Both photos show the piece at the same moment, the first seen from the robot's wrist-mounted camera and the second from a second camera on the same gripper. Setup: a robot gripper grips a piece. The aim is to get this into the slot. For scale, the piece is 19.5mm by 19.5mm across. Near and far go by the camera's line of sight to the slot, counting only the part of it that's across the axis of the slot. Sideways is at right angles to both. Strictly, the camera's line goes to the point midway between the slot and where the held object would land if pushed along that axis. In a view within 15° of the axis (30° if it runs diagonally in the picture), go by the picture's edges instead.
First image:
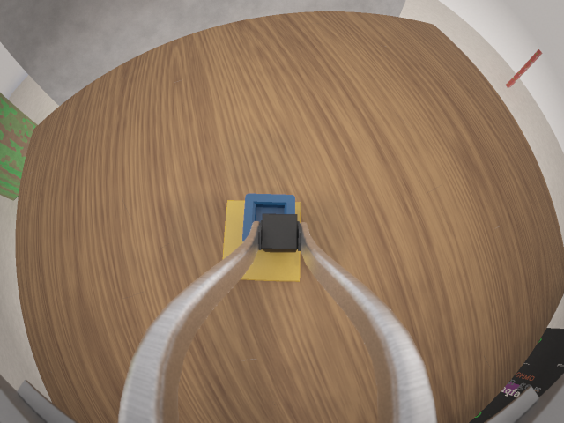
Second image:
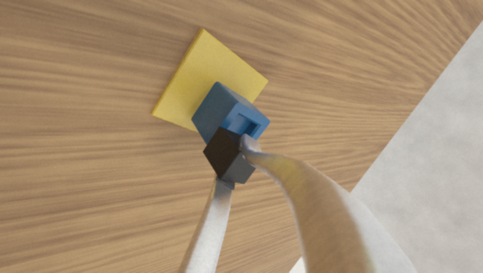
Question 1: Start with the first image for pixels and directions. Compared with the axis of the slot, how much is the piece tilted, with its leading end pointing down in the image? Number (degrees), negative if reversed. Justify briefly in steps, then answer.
Leading end at (280, 237)
20 mm back along its center line: (279, 233)
If it were straight, that would be at (281, 232)
The difference has a component of 0.4 px down in the image
At about 1.73 px/mm, that's 0.4 / 1.73 = 0.2 mm
Its tail end leans asin(0.2 / 20) = 1° that way, so its leading end points up in the image
=> -1

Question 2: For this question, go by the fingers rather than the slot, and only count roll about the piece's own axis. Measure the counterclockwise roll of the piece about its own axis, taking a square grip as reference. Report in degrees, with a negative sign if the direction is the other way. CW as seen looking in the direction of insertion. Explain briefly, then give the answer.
Across its leading end, its midline runs from (266, 237) to (294, 237)
Square in the fingers, that would run from (266, 237) to (294, 237)
So it's rolled about 0°
=> 0

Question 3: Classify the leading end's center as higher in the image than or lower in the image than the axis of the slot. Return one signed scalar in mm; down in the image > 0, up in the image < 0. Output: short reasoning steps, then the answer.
Leading end at (280, 237), slot at (269, 218)
Gap along the axis ≈ 6.9 mm
Pushed straight in, it lands at (280, 239)
Its miss has a component of 20.7 px down in the image
Scale that way ≈ 1.41 px/mm
Offset = 20.7 / 1.41 = 14.7 mm
=> 14.7

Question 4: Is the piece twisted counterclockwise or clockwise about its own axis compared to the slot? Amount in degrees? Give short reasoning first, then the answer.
Across its leading end, its midline runs from (266, 237) to (294, 237)
Matched to the slot, that would run from (266, 237) to (294, 238)
So it's rolled about 1° counterclockwise
=> counterclockwise, 1°

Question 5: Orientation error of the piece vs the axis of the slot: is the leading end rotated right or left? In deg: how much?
right, 2°
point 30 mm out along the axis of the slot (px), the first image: (267, 206)
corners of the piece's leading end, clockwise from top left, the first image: (267, 223), (294, 224), (294, 252), (266, 251)
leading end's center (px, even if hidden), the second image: (222, 142)
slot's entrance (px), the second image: (240, 133)
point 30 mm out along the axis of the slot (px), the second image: (263, 160)
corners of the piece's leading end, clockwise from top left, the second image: (219, 126), (240, 135), (225, 157), (203, 150)
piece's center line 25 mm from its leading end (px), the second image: (241, 167)
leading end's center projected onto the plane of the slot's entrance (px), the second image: (218, 136)
